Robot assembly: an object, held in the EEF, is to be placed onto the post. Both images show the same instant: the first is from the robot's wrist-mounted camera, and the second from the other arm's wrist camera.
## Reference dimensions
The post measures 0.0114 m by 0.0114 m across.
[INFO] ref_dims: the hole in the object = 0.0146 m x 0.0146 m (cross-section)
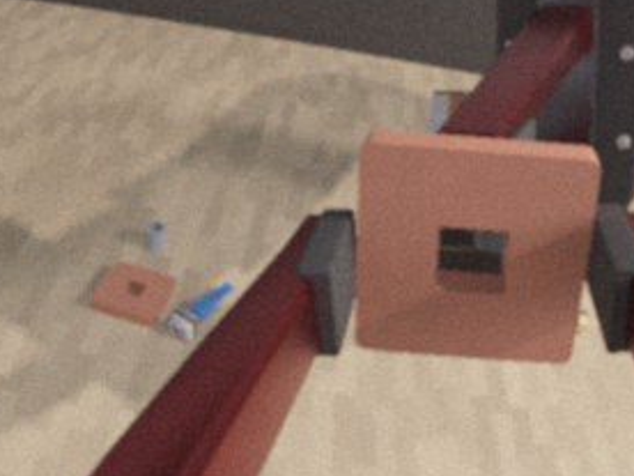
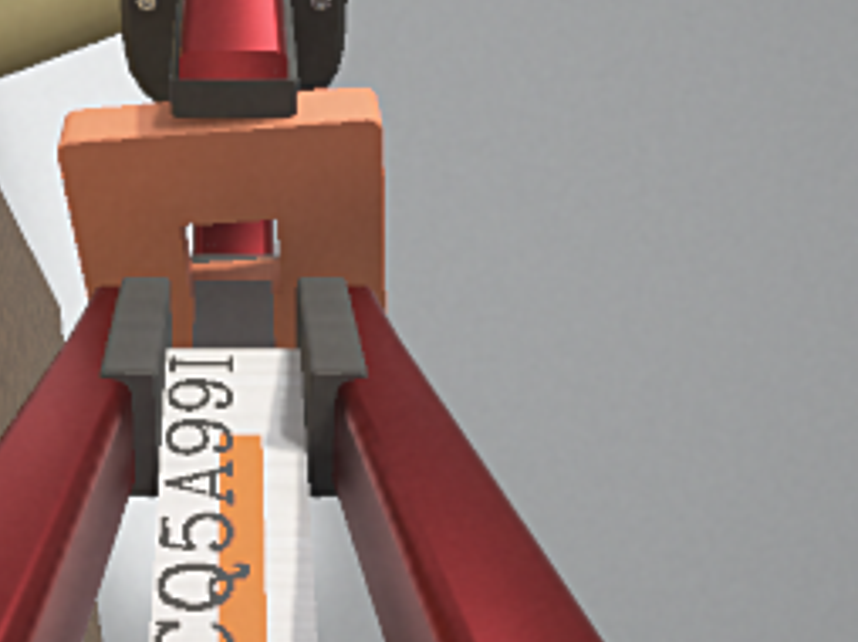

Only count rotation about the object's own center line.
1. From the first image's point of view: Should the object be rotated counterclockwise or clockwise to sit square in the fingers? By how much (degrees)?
counterclockwise, 5°
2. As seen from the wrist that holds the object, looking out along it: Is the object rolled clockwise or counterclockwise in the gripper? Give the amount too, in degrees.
clockwise, 5°
